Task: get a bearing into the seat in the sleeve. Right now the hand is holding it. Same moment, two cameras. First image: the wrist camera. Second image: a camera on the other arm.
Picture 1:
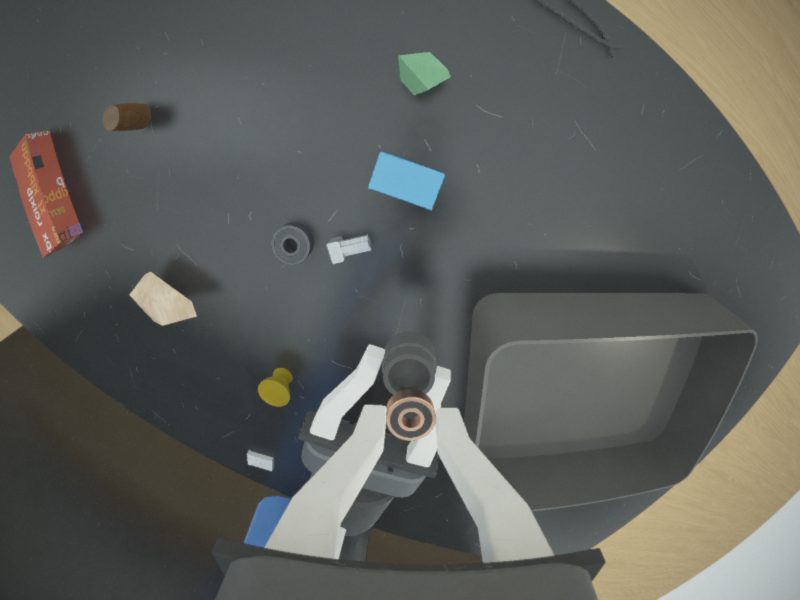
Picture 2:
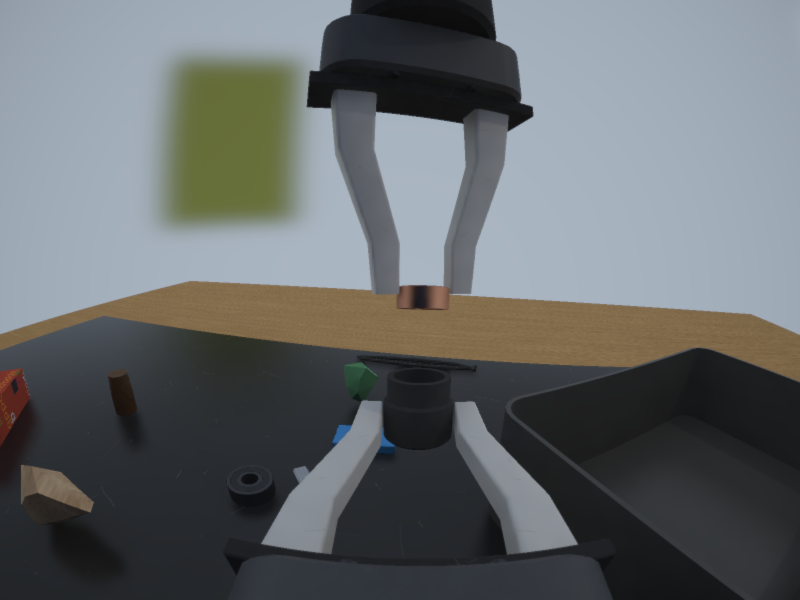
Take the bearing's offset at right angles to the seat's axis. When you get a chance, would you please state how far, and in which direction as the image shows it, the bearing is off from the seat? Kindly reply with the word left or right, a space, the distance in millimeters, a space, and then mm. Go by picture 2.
right 1.0 mm
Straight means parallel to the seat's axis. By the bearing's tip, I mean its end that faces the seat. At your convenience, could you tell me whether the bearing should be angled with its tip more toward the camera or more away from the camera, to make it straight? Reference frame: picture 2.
Away
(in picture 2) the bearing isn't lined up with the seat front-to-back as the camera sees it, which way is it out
forward, toward the camera
